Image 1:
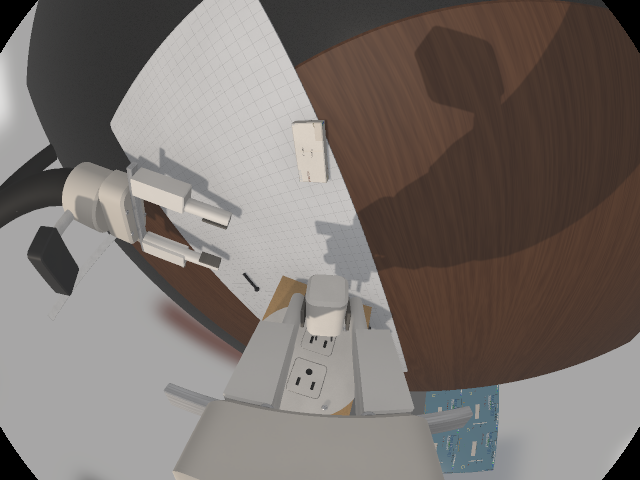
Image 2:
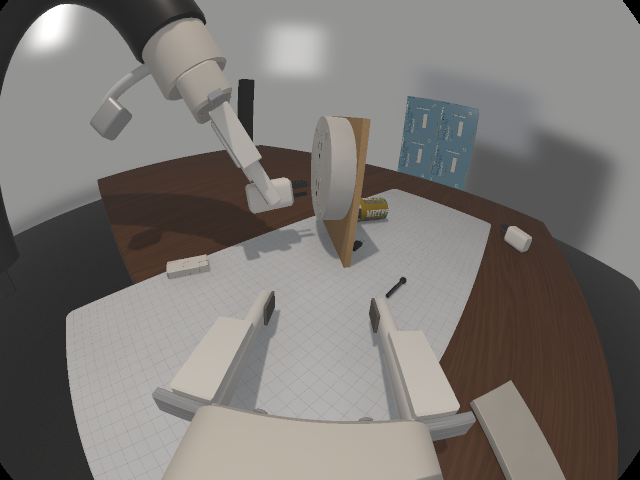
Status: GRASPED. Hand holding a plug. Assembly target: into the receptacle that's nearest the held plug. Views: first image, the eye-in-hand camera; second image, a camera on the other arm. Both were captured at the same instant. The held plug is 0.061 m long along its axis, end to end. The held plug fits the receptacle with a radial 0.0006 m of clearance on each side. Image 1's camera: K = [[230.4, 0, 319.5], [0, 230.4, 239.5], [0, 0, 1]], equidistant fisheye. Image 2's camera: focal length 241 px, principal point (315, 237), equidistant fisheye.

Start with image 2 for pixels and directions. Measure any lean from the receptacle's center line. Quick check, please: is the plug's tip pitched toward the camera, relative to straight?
No
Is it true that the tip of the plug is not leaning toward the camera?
Yes
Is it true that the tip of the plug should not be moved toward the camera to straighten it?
No
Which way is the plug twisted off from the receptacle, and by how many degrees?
Counterclockwise, 10°
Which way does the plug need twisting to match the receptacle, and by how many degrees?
Clockwise, 10°
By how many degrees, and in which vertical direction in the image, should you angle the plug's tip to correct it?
10° down
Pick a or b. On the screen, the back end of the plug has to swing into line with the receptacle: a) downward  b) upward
b
